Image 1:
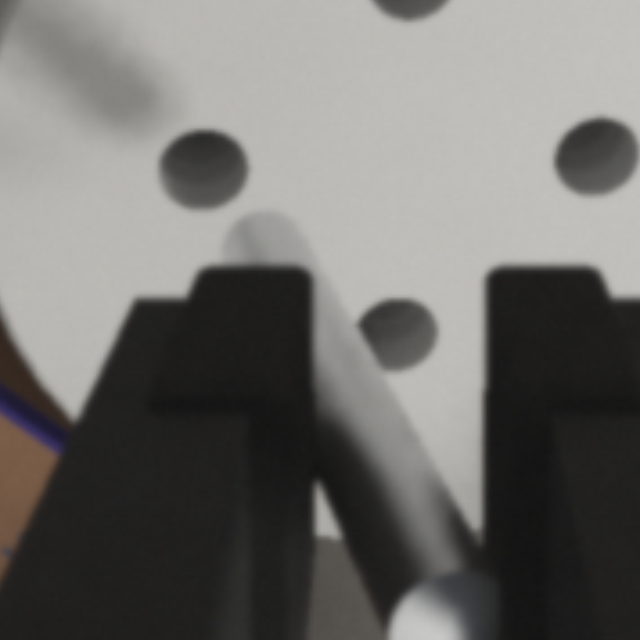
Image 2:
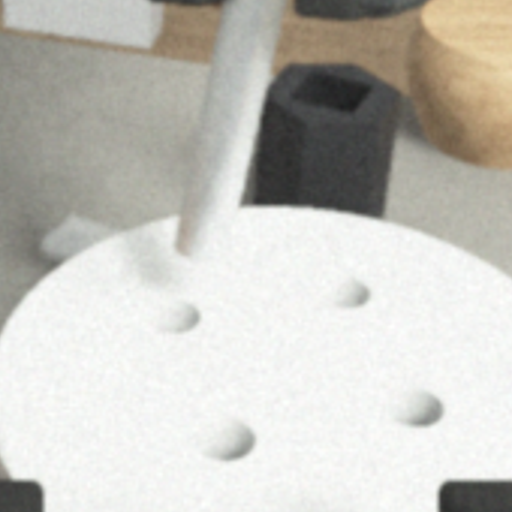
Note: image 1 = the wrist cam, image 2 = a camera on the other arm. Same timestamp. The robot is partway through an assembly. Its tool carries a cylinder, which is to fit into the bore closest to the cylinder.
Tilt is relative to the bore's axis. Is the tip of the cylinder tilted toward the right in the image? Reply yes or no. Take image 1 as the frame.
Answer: no

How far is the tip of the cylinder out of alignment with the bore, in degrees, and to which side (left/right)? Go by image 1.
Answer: 7 degrees, left

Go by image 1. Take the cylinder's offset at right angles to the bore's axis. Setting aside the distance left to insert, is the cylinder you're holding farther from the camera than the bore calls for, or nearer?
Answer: Farther

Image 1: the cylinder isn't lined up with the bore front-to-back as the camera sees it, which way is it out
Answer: back, away from the camera

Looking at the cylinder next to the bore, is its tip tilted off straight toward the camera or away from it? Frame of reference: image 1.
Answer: Its tip is tilted off away from the camera.

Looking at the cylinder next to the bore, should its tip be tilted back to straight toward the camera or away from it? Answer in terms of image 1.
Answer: Its tip should be tilted back toward the camera.

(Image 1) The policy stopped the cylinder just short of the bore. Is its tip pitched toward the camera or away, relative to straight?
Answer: Its tip is pitched away from the camera.

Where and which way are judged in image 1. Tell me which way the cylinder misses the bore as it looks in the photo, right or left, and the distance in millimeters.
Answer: Right, 3.7 millimeters

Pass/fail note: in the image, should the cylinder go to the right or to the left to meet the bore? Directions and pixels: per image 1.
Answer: To the left

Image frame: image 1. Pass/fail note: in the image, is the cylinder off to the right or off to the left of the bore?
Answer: Off to the right
